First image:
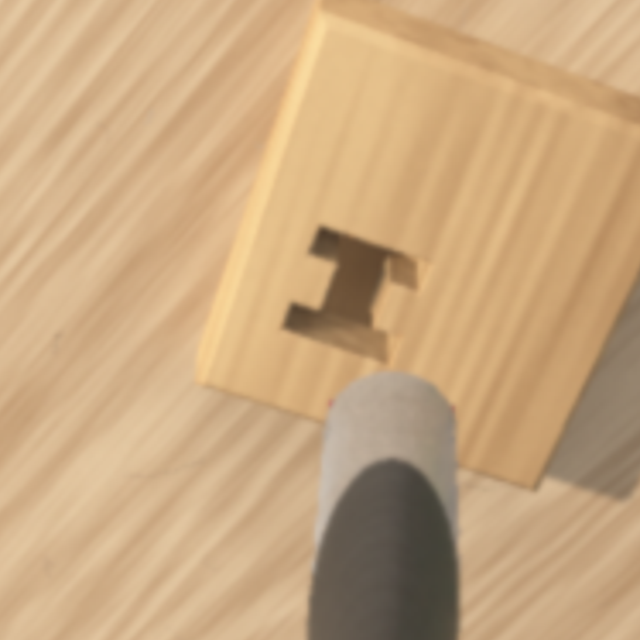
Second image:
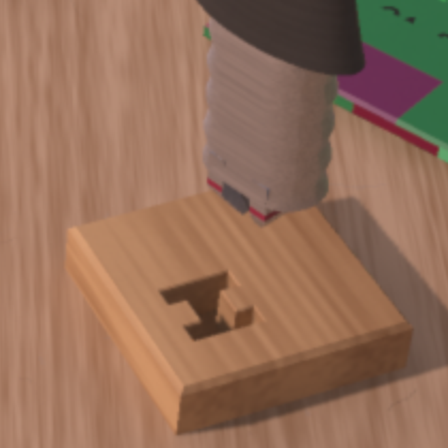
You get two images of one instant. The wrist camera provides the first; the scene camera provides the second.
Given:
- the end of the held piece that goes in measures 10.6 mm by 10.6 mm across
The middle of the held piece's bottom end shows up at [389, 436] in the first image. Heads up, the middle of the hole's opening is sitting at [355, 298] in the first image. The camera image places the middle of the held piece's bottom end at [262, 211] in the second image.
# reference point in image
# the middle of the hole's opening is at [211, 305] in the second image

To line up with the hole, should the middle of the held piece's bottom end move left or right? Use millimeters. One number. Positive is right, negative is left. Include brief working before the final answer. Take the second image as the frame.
Tip at [262, 211], hole at [211, 305]
Gap along the axis ≈ 18.3 mm
Pushed straight in, it lands at [248, 310]
Its miss has a component of 37.2 px right
Scale that way ≈ 7.27 px/mm
Offset = 37.2 / 7.27 = 5.1 mm
Final answer: -5.1
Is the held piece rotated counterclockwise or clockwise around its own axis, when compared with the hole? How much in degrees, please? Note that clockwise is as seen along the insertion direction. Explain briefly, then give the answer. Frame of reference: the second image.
Across its tip, its midline runs from [248, 202] to [275, 220]
Matched to the hole, that would run from [253, 200] to [270, 222]
So it's rolled about 18° counterclockwise
Final answer: 18° counterclockwise
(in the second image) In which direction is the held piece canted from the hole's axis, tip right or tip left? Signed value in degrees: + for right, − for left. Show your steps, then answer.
Tip at [262, 211]
30 mm back along its center line: [275, 28]
If it were straight, that would be at [287, 29]
The difference has a component of 11.6 px left
At about 8.09 px/mm, that's 11.6 / 8.09 = 1.4 mm
Its rear end leans asin(1.4 / 30) = 3° that way, so its tip points right
Final answer: +3
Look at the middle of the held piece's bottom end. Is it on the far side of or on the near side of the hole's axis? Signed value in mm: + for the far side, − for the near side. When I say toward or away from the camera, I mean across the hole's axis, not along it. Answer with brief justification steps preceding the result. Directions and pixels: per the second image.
The second image: tip at [262, 211], hole at [211, 305]
The first image: tip at [389, 436], hole at [355, 298]
Let g be the gap along the axis, d the offset away from the second image's camera, and s the offset to the right in the second image
s ≈ 5.1 mm
In the second image it looks 13.2 mm out along the axis: 0.73 g + 0.68 d - 0.01 s = 13.2
In the first image it looks 11.5 mm out along the axis: 0.42 g - 0.55 d + 0.72 s = 11.5
Solving: g = 18.4 mm, d = -0.2 mm
Final answer: -0.2
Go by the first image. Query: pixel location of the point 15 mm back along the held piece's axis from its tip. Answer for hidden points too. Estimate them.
[386, 522]
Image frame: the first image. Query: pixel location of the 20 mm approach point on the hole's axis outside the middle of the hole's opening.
[355, 402]
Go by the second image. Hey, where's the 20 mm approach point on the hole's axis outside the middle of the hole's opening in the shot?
[224, 195]
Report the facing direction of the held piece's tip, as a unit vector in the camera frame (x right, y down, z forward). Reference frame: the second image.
[0.05, 0.72, 0.69]
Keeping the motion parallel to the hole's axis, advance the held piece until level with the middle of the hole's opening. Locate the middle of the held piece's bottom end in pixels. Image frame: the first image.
[386, 339]
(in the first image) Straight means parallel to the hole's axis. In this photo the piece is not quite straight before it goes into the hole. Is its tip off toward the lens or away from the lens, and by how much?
Away from the lens, 2°
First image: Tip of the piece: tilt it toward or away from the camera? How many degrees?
Toward, 2°
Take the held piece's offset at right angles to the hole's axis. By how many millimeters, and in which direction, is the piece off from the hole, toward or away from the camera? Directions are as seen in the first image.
4.2 mm away from the camera
